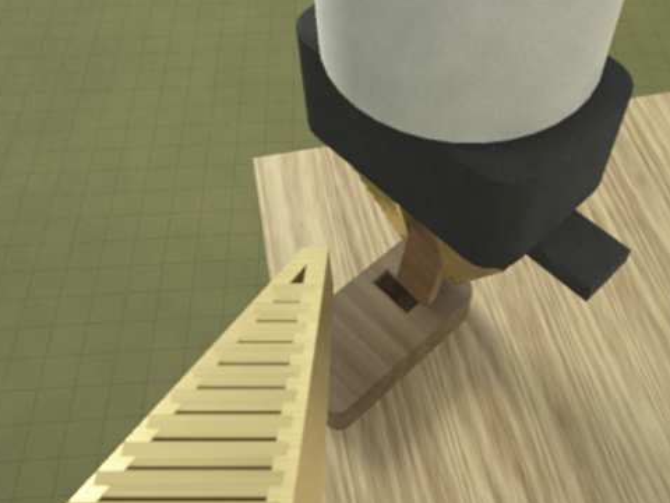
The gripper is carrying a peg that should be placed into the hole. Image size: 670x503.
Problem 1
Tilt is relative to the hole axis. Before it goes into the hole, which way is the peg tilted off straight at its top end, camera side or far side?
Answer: Camera side
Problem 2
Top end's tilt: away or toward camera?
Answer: toward
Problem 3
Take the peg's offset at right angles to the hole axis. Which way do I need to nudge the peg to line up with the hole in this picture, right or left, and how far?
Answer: Left, 6 mm
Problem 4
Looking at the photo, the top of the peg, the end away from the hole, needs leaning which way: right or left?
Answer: left
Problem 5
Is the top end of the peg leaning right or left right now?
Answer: Right
